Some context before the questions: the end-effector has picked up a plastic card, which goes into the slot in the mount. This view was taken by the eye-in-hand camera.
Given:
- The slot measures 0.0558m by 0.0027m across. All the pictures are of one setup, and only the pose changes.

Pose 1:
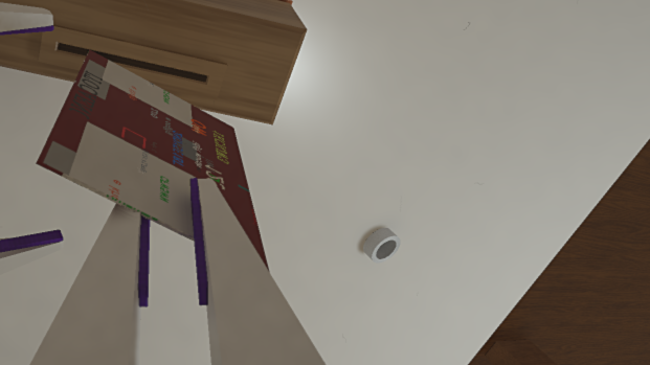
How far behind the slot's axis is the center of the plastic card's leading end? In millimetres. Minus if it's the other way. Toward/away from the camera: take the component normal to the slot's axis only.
-1.3
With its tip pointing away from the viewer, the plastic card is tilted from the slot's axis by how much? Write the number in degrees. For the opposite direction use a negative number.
5
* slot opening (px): (133, 63)
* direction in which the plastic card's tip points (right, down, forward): [0.02, -0.42, 0.91]

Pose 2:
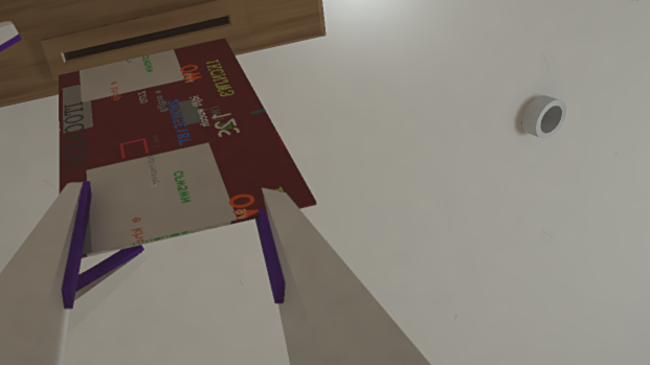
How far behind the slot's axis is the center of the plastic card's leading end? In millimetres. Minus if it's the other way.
2.7
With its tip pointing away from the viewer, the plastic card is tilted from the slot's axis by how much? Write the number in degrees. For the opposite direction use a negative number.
-4
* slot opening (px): (145, 39)
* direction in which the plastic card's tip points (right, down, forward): [-0.13, -0.56, 0.82]
